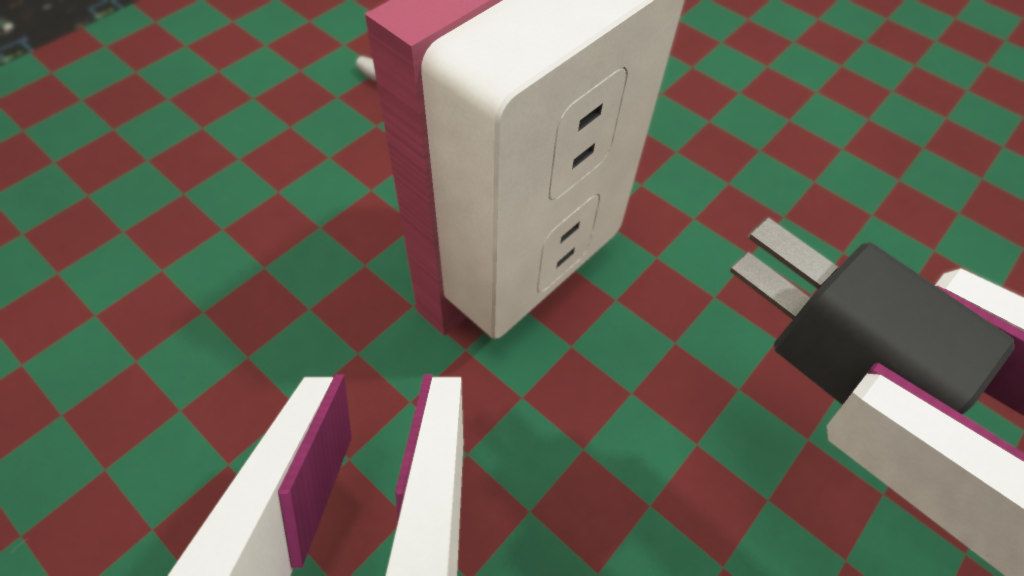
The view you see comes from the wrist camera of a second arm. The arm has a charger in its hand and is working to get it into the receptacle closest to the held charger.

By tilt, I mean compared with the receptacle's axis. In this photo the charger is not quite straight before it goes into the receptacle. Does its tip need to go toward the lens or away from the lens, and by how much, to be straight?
Toward the lens, 2°
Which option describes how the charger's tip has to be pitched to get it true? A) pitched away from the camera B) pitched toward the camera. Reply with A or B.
B
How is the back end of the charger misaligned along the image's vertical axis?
Tilted down
